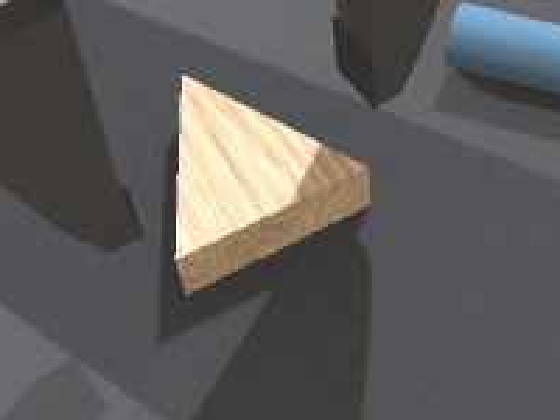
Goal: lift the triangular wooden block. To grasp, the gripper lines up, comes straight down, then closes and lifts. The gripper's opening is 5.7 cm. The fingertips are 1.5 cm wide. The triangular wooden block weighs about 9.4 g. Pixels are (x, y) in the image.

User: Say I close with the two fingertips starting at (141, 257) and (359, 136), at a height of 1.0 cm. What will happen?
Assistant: It's held firmly, and lifts cleanly.
